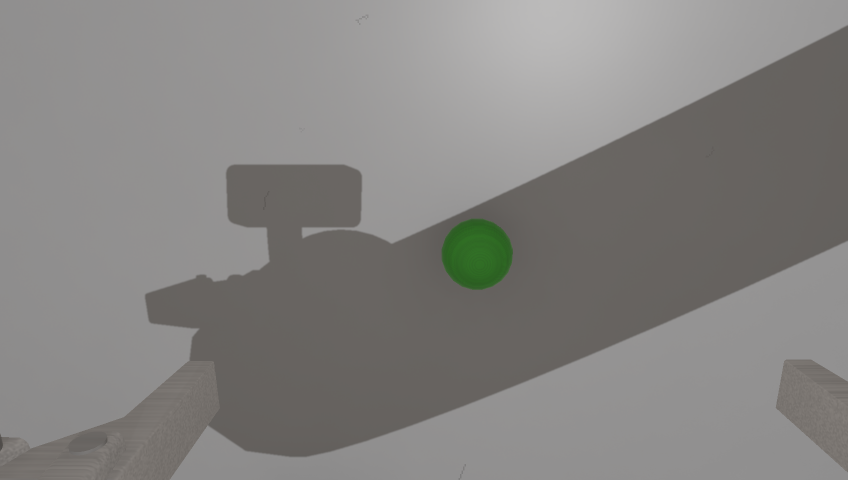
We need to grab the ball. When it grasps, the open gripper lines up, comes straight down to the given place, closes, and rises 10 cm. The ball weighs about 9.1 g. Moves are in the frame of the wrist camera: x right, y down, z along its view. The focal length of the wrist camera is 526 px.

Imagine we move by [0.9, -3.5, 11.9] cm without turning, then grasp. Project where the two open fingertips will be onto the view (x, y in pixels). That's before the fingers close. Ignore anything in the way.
[349, 224] and [608, 222]

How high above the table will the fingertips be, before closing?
1.9 cm

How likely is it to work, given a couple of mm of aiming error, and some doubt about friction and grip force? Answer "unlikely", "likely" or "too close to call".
too close to call

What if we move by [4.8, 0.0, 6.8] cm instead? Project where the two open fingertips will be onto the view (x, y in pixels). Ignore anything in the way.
[448, 325] and [786, 324]

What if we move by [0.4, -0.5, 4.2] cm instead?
[290, 326] and [687, 324]

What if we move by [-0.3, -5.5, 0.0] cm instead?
[203, 104] and [765, 97]

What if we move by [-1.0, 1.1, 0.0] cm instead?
[166, 439] and [728, 439]

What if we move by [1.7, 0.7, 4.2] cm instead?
[339, 367] and [738, 366]

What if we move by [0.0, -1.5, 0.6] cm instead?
[228, 306] and [759, 303]

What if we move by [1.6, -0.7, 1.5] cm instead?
[316, 334] and [805, 332]
